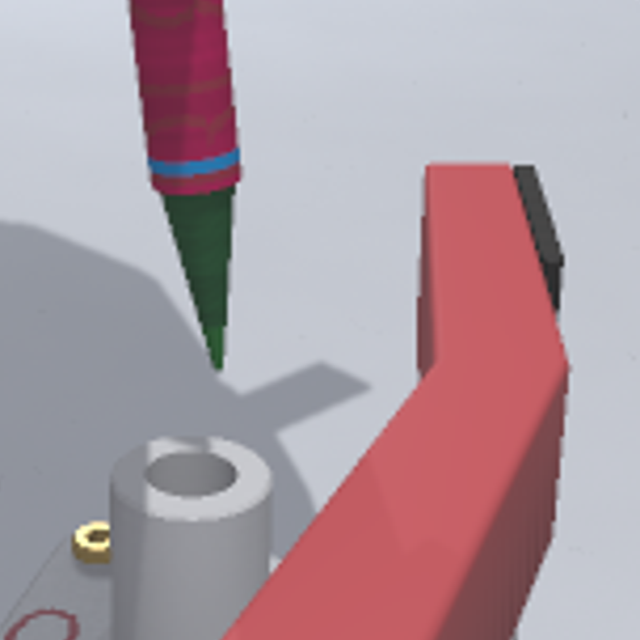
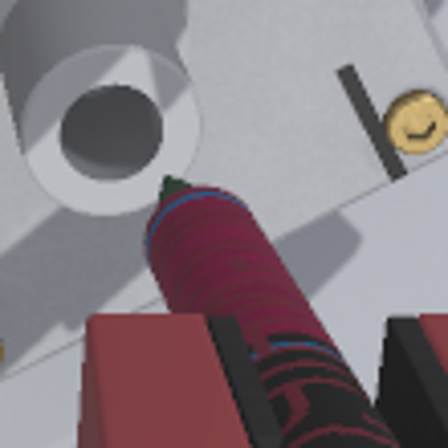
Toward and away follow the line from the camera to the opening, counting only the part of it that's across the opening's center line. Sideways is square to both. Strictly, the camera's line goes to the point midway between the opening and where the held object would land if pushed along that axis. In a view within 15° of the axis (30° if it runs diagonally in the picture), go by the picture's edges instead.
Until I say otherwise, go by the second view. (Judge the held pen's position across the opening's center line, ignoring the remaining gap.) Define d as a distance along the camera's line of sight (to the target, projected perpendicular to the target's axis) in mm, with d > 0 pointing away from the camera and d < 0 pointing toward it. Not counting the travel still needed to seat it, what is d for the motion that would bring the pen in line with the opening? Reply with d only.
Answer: -1.3

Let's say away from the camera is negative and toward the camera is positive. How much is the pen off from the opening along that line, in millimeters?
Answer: -1.3 mm

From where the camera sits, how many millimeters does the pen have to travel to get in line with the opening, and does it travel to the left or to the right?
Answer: 3.1 mm, to the left

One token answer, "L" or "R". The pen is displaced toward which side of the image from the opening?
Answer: R

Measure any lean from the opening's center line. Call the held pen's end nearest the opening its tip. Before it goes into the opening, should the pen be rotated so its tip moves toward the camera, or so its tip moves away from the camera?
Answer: It should be rotated so its tip moves toward the camera.
